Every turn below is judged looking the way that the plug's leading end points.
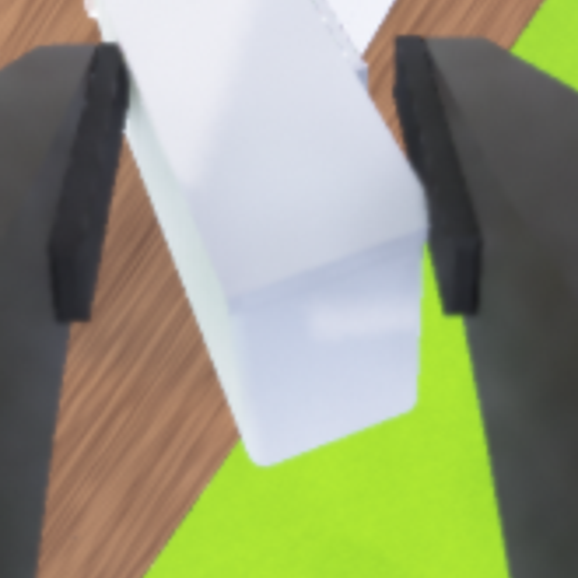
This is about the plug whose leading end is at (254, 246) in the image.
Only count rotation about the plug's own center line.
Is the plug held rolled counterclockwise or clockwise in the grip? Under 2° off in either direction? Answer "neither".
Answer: Counterclockwise
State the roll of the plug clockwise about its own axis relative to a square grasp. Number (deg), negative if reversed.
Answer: -20
